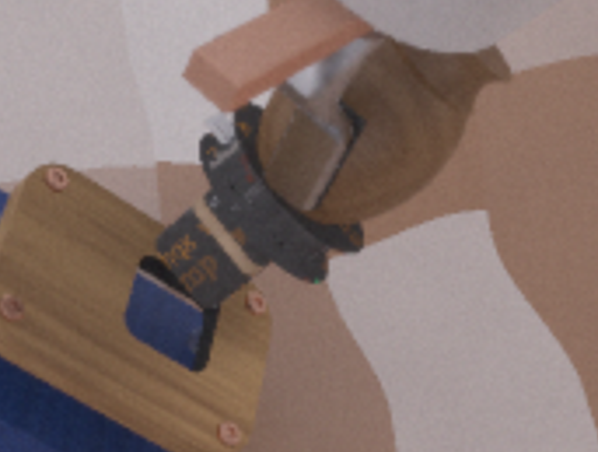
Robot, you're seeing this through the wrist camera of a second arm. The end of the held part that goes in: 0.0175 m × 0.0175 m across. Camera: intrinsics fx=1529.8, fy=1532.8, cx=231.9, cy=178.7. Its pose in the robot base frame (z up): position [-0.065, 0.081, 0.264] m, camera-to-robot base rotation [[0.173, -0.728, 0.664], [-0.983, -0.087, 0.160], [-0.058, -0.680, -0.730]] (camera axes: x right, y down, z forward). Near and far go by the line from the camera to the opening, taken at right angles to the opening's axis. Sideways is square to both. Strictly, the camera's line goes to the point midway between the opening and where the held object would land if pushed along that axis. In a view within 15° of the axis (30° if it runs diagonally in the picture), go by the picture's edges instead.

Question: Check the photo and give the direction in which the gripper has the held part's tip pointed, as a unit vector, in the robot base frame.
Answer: [-0.15, 0.65, -0.74]
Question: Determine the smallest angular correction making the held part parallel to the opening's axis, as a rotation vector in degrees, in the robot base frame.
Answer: [0, -7, -6]
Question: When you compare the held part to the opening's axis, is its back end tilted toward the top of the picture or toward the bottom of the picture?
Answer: Up
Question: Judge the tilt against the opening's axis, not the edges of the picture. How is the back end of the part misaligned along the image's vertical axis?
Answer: Tilted up
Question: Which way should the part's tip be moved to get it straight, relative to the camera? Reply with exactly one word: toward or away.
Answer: away
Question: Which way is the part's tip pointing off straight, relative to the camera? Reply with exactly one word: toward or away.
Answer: toward
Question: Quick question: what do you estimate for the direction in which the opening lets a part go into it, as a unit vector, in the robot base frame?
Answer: [0.00, 0.65, -0.76]
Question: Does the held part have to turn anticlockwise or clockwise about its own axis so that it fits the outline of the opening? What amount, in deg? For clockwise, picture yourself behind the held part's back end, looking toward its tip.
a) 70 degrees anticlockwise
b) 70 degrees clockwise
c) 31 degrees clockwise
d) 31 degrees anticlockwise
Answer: d
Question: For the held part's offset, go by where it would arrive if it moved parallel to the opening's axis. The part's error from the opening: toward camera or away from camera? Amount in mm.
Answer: Away from camera, 7.1 mm.
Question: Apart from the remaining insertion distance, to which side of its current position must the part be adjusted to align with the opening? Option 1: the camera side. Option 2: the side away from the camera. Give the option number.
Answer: 1
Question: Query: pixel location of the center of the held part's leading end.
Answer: x=199, y=263
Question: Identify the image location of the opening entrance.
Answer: x=173, y=313
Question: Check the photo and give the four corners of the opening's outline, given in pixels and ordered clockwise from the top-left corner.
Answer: x=142, y=248, x=223, y=298, x=204, y=379, x=120, y=329
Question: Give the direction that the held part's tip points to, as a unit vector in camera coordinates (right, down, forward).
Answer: [-0.62, 0.56, 0.55]
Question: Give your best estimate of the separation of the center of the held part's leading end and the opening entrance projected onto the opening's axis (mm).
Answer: 6.4 mm
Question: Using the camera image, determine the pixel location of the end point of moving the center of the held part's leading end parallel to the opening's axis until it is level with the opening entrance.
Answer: x=180, y=277
